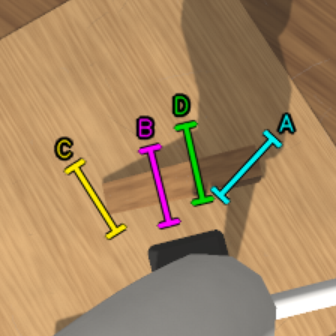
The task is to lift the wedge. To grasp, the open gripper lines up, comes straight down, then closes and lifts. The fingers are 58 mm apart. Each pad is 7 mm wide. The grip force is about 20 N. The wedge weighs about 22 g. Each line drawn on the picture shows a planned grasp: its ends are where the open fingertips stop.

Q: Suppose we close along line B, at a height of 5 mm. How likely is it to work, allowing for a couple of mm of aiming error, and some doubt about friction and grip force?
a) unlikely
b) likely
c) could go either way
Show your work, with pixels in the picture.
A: Open fingertips: (150, 148) and (169, 223)
Way in: clear.
The fingers overlap it by 7 mm from their tips.
Width at the pads: 23 mm
Once gripped, the pads press on it head-on.
Weight: about 22 g
Center of mass: (200, 176), 31 mm horizontally from the middle of where it's gripped
The pads can hold that.
Answer: b
